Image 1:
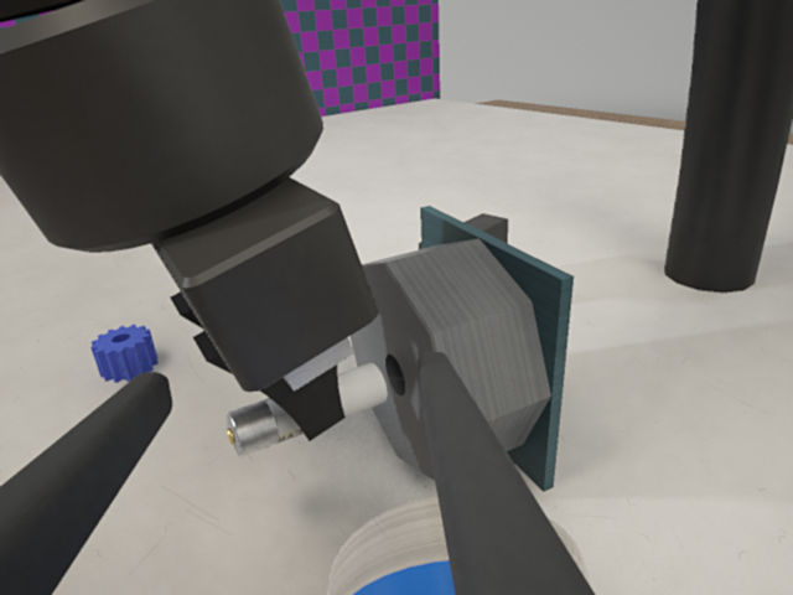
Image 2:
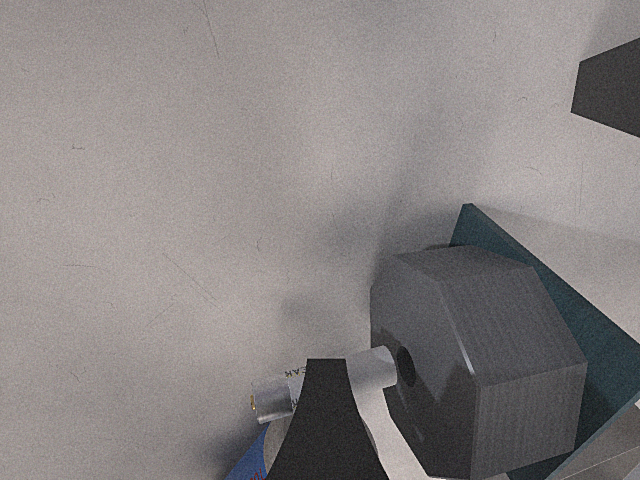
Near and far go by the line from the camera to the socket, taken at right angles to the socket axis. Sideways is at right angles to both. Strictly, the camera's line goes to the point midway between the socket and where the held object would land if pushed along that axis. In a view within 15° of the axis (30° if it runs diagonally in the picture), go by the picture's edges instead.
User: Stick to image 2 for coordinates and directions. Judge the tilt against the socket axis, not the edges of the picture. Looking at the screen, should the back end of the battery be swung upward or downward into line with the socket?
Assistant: upward
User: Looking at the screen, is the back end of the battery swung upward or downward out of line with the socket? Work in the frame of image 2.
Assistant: downward
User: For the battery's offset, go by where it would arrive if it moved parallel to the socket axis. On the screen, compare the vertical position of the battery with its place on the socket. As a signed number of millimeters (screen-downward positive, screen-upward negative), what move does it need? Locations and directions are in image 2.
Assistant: +2 mm
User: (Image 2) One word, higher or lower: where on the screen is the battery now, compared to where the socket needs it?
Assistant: higher
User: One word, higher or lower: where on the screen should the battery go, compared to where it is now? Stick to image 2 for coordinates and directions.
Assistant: lower
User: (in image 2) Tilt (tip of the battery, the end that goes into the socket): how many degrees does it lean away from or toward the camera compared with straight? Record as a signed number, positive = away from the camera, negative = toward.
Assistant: -2.5°
